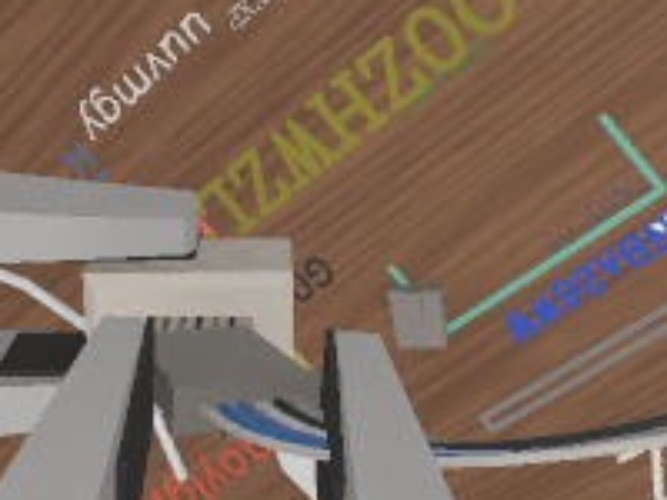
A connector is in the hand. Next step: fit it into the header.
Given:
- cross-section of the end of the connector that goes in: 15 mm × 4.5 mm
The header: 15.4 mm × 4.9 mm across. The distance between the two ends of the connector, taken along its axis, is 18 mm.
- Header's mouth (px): x=188, y=337
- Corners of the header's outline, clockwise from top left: x=121, y=317, x=254, y=316, x=254, y=356, x=123, y=357
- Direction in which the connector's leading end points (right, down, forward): [-0.36, -0.23, 0.90]
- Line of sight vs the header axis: 20.1 degrees
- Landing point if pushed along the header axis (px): x=188, y=337
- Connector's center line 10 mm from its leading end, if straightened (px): x=181, y=380
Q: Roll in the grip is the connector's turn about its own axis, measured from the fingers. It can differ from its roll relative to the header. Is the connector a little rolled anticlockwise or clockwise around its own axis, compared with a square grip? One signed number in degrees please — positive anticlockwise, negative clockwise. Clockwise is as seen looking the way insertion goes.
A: 0.5
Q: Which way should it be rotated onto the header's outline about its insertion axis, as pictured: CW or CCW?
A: CCW
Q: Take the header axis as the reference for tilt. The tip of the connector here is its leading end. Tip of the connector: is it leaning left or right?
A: Left.
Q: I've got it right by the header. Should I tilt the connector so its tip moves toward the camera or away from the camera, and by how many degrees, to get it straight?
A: Tip toward the camera, 5.4°
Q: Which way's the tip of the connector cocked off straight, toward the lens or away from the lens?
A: Away
